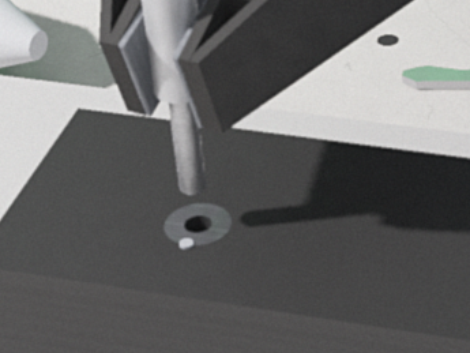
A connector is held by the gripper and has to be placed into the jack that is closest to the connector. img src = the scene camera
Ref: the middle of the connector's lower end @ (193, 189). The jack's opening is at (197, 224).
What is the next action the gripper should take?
It's lined up and straight, so slide it straight in.
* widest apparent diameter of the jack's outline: 28 px
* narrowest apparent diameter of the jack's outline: 17 px
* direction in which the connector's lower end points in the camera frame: [0.05, 0.82, 0.57]
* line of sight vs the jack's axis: 52°
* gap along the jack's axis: 6.6 mm
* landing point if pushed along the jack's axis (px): (198, 224)
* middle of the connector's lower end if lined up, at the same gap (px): (193, 189)
